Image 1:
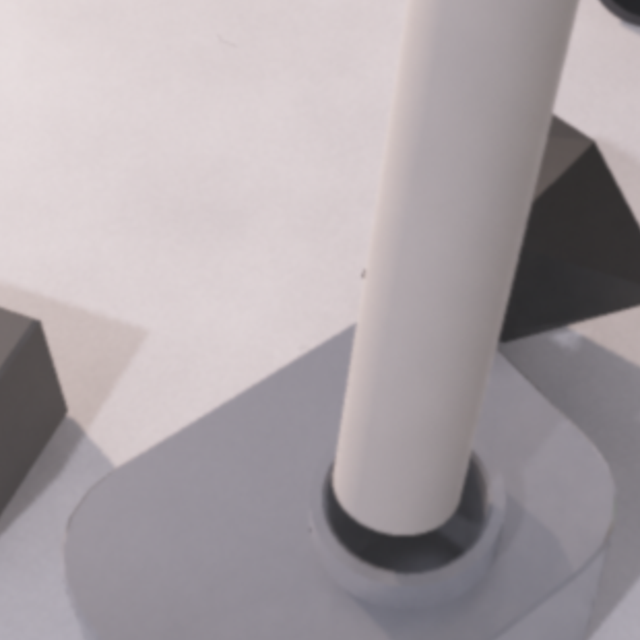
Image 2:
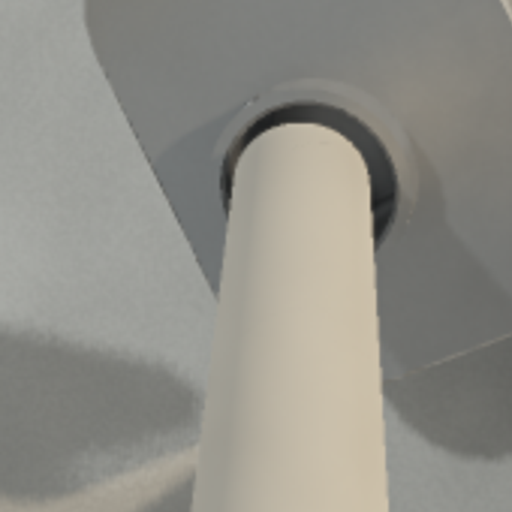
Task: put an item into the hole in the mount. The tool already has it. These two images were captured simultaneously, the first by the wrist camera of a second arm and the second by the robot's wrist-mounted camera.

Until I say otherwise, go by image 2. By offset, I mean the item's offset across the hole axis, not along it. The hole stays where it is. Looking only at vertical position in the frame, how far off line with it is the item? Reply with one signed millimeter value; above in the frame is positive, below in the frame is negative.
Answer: +1 mm

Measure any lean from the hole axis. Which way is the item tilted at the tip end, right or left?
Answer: Left

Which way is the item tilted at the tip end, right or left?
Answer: Left

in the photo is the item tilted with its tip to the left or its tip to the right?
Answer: left

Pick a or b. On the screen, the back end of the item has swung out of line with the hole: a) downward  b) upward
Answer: a

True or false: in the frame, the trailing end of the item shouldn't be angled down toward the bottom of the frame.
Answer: True
